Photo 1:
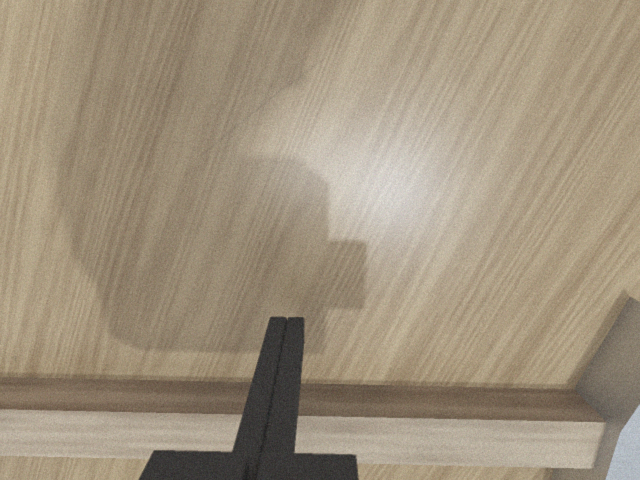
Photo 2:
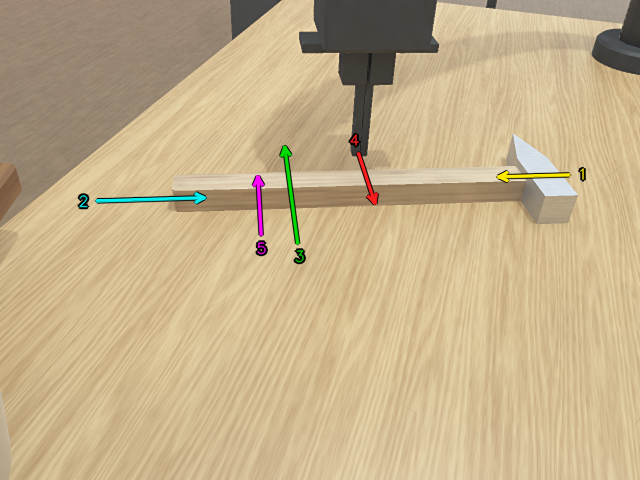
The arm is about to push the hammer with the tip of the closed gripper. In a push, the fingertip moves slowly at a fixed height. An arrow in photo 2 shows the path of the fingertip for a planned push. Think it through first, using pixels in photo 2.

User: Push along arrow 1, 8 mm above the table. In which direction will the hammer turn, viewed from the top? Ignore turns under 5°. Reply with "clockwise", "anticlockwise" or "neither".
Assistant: Center of mass: (508, 182)
Path: (568, 174) to (499, 176)
Looking along the push, its line passes 12 mm right of the center of mass.
Pushing on the right turns it counterclockwise.
Answer: anticlockwise
